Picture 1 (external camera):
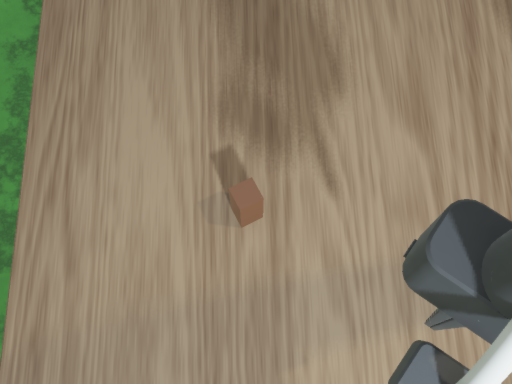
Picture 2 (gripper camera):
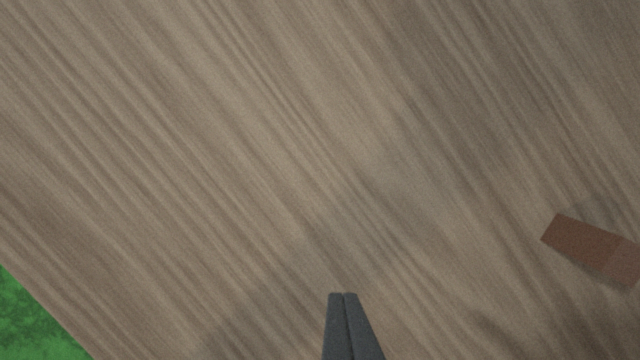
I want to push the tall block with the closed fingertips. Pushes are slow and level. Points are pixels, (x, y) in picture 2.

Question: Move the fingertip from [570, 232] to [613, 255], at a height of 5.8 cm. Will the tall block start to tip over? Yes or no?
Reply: Yes
